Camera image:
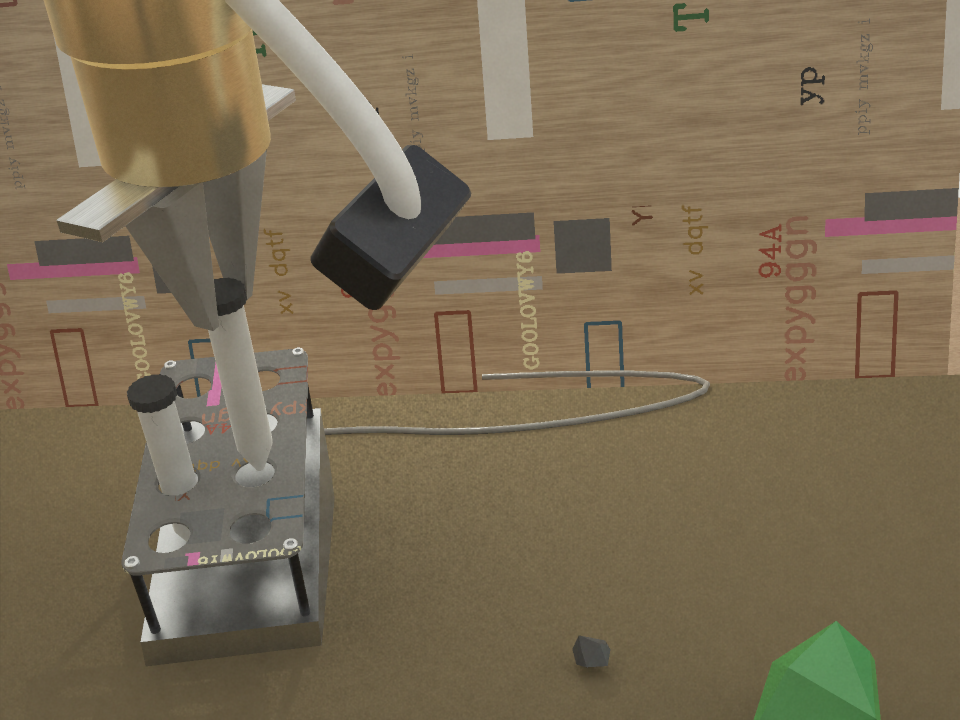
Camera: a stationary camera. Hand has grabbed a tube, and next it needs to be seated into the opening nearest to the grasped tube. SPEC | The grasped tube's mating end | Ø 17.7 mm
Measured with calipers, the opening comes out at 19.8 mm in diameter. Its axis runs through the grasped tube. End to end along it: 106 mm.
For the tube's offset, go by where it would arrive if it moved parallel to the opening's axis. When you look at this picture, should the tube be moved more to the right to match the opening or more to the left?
left
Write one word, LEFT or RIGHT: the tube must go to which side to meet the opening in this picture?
LEFT
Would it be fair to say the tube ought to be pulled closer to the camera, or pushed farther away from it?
pushed
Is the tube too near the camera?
Yes
